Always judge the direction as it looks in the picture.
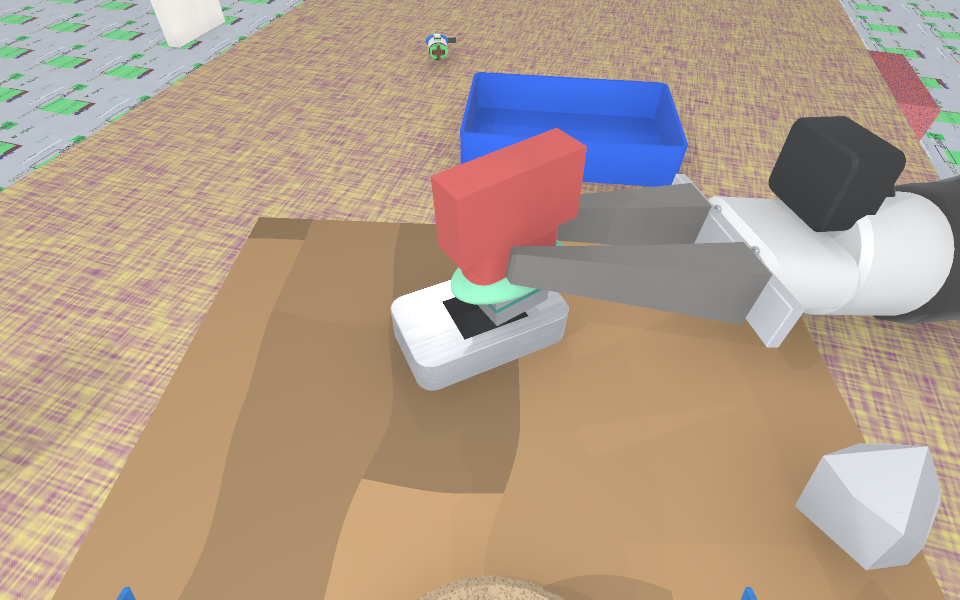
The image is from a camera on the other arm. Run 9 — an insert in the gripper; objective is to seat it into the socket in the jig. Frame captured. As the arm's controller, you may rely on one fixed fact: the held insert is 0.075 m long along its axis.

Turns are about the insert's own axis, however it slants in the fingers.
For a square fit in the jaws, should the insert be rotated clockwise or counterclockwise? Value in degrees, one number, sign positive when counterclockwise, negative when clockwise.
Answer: -26
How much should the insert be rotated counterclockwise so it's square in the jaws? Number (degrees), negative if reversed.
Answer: -26
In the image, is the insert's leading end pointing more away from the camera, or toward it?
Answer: Away
